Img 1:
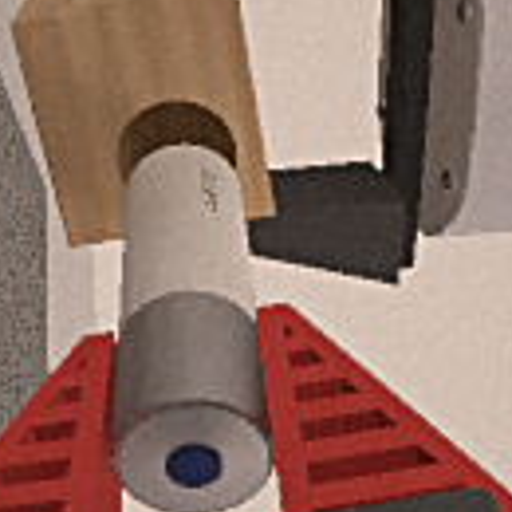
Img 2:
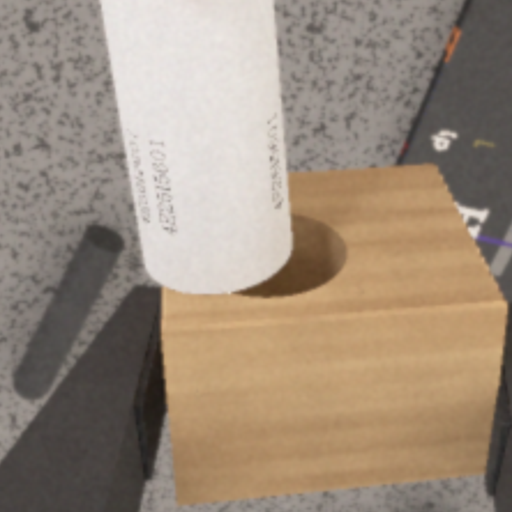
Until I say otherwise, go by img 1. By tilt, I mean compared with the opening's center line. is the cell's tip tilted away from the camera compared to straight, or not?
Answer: no
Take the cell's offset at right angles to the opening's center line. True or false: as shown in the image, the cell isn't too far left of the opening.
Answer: True
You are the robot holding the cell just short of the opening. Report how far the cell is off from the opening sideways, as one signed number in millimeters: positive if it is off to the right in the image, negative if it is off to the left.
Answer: +1.4 mm
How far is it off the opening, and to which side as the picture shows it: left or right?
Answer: 1.4 mm to the right
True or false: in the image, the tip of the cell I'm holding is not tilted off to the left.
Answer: False
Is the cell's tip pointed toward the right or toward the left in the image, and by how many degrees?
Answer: Toward the left, 2°
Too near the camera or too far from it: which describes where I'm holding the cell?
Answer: Too far from it.
